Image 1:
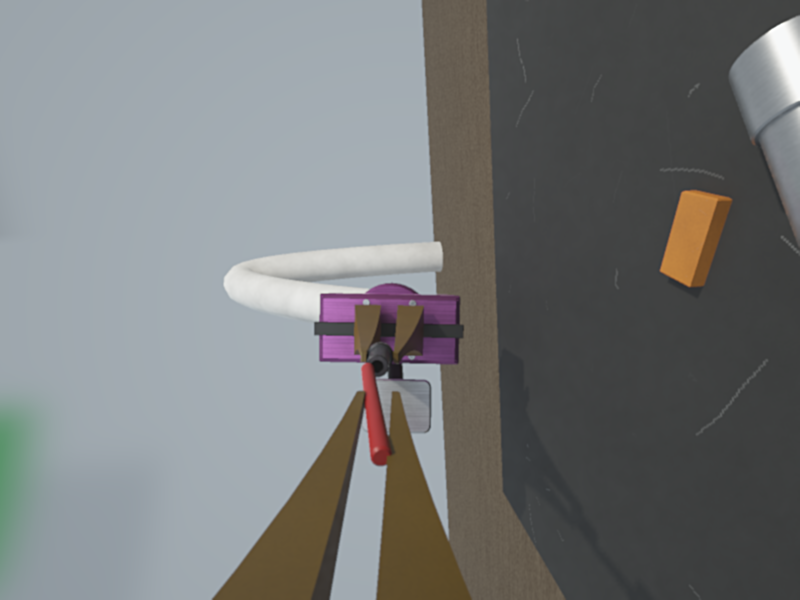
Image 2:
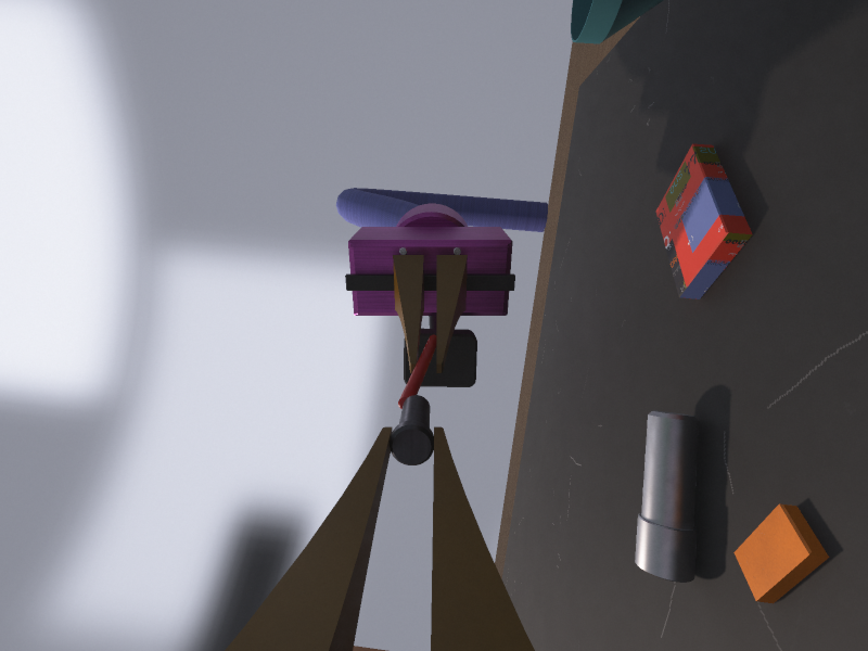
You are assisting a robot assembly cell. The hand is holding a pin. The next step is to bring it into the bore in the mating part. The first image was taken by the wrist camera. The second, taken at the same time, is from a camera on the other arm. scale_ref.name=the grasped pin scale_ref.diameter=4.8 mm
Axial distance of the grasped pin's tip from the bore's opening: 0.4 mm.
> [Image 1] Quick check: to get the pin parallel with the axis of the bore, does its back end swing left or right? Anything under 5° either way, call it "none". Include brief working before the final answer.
Tip at (367, 368)
50 mm back along its center line: (376, 425)
If it were straight, that would be at (349, 408)
The difference has a component of 26.3 px right
At about 3.95 px/mm, that's 26.3 / 3.95 = 6.7 mm
Its back end leans asin(6.7 / 50) = 8° that way, so its tip points left
So: Left

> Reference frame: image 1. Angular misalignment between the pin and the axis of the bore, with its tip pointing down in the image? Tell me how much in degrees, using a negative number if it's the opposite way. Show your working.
Tip at (367, 368)
50 mm back along its center line: (376, 425)
If it were straight, that would be at (349, 408)
The difference has a component of 17.8 px down in the image
At about 3.89 px/mm, that's 17.8 / 3.89 = 4.6 mm
Its back end leans asin(4.6 / 50) = 5° that way, so its tip points up in the image
So: -5

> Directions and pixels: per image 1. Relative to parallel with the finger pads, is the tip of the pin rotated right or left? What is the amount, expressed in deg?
8° left

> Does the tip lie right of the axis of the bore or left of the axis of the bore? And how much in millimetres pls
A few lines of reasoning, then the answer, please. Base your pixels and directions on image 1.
Tip at (367, 368), bore at (377, 366)
Gap along the axis ≈ 0.4 mm
Pushed straight in, it lands at (367, 368)
Its miss has a component of 9.7 px left
Scale that way ≈ 2.63 px/mm
Offset = 9.7 / 2.63 = 3.7 mm
So: 3.7 mm left

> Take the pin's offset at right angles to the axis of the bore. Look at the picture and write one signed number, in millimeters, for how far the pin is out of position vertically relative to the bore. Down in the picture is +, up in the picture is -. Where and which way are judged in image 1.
+0.7 mm

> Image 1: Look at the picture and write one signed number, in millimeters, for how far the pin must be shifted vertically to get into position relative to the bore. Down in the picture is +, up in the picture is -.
-0.7 mm
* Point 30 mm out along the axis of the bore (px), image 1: (370, 385)
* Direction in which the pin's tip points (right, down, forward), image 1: [-0.13, -0.13, 0.98]
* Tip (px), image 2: (405, 404)
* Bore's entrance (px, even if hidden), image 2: (416, 407)
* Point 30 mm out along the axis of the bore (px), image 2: (420, 377)
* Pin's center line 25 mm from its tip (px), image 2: (418, 374)
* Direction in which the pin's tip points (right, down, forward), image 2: [-0.13, 0.31, -0.94]
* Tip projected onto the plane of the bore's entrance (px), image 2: (404, 405)

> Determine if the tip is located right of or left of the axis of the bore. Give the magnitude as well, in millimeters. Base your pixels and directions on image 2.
3.8 mm left
